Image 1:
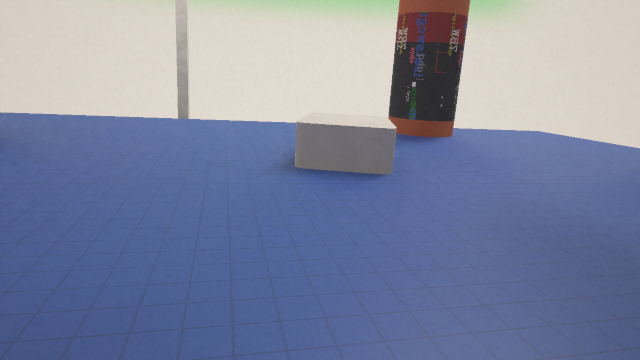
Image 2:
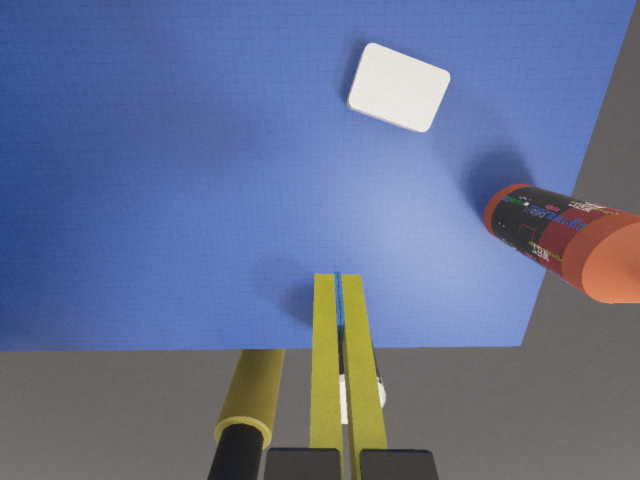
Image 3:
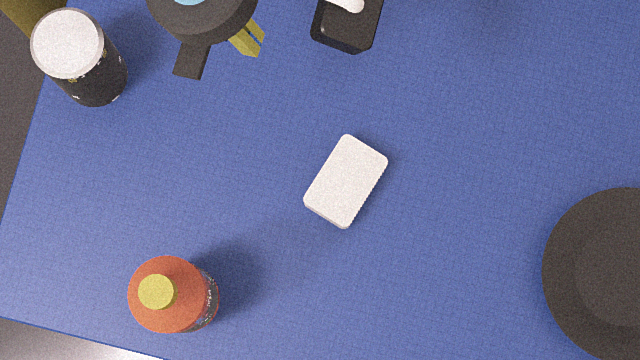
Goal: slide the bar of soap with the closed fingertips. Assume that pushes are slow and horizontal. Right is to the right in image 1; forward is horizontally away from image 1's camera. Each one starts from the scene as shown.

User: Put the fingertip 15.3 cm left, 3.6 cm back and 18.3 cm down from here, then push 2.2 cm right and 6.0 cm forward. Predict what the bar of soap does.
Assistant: It slides, and turns clockwise by about 10° (seen from above).

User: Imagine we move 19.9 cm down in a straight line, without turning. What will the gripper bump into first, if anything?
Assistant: The table

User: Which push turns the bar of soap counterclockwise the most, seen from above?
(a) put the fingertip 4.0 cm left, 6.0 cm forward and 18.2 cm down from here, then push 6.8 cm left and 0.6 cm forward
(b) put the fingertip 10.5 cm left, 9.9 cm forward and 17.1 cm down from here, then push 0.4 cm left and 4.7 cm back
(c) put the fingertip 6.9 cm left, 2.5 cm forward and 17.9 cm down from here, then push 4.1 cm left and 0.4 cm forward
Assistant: (a)

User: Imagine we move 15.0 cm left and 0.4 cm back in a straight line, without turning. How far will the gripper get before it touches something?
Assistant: All the way

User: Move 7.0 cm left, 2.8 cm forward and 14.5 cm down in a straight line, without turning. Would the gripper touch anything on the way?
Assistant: No.
